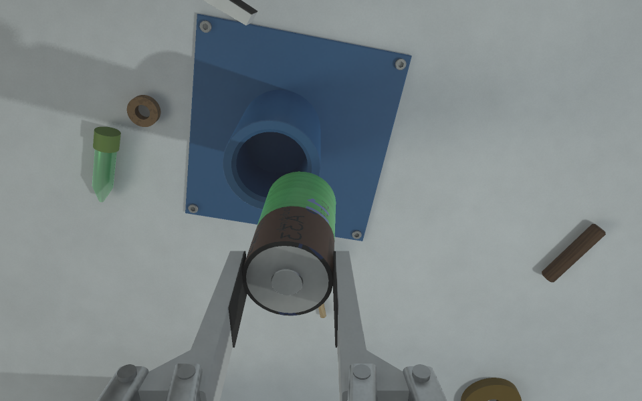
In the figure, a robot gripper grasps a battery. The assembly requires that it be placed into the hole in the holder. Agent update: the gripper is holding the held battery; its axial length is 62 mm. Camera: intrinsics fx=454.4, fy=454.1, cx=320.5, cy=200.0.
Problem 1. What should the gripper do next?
Swing the battery's tail end 3 deg right, pivoting on its tip. Move the battery 16.8 mm left and 10.2 mm toward the camera. Then push it straight in.
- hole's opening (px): (271, 167)
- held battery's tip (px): (301, 202)
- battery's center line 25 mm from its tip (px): (296, 229)
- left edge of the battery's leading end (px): (267, 196)
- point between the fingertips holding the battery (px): (290, 269)
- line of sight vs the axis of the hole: 23 deg
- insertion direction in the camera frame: [0.00, -0.45, 0.89]
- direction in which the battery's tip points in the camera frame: [0.05, -0.45, 0.89]
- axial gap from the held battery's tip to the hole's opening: 12.6 mm
